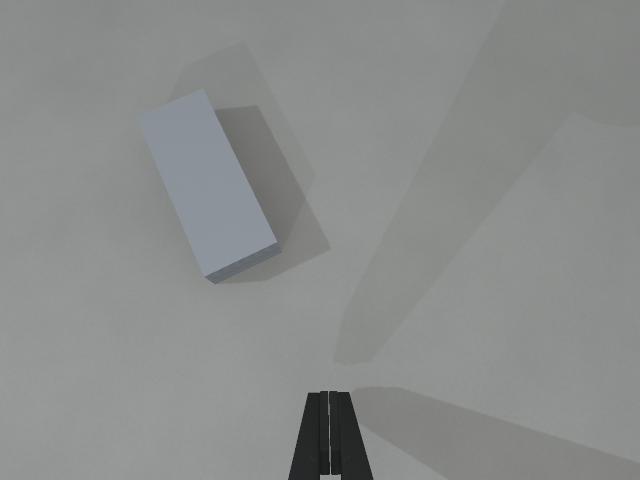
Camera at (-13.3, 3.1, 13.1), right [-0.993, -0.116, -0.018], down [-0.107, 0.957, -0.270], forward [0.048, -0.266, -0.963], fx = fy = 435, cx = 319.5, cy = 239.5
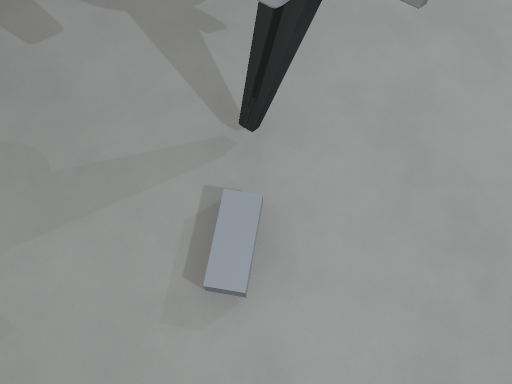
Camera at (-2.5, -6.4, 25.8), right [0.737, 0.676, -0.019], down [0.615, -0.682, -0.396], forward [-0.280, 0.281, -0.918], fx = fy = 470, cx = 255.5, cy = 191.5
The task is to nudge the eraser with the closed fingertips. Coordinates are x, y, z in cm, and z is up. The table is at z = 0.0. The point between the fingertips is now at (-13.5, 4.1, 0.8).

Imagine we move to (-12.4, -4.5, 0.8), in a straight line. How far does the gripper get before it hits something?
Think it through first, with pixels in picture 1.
Path of the gripper's tip: (328, 401) to (324, 112)
Height above the table: 0.8 cm to 0.8 cm
Nothing is in the way.
Answer: All the way
